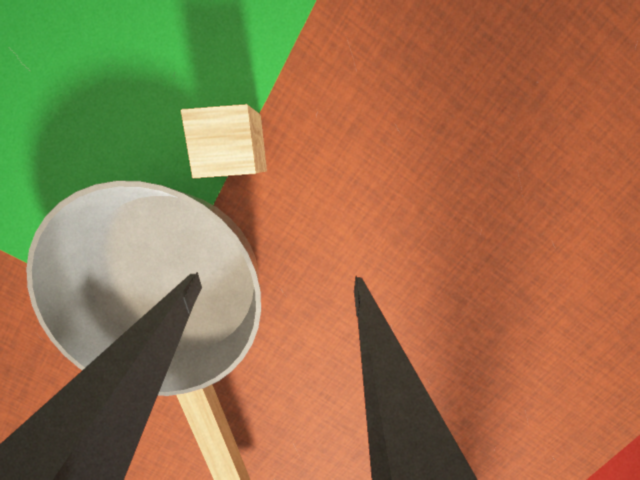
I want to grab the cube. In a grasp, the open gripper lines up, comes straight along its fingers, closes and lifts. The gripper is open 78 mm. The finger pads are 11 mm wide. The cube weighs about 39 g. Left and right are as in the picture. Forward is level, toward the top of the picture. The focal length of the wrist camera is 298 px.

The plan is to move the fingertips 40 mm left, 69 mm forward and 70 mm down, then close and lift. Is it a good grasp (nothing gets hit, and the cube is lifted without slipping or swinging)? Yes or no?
Yes

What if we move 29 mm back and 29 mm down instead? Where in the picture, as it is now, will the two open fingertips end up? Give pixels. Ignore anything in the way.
(223, 305) and (348, 308)

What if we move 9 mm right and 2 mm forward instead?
(218, 276) and (373, 279)

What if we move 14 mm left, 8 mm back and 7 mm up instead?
(167, 300) and (325, 304)

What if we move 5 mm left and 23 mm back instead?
(194, 320) and (342, 323)
